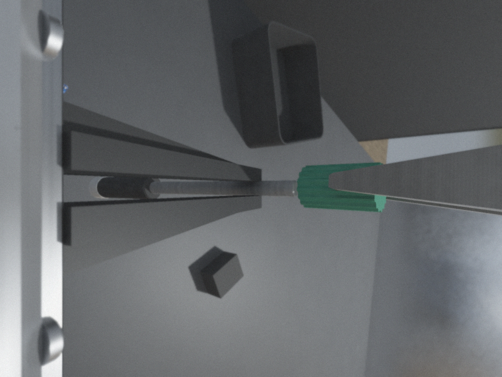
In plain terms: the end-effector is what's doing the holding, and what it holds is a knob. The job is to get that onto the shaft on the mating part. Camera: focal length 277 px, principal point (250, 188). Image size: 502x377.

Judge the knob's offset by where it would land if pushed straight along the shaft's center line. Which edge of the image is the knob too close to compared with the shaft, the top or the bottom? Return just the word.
top

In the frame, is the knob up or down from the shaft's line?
It's up from the line in the frame.

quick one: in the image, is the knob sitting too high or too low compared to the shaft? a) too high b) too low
a

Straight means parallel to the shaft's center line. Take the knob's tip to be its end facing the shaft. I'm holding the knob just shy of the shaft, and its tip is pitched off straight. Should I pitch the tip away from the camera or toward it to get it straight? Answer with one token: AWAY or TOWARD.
TOWARD

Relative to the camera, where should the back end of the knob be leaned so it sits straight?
Away from the camera
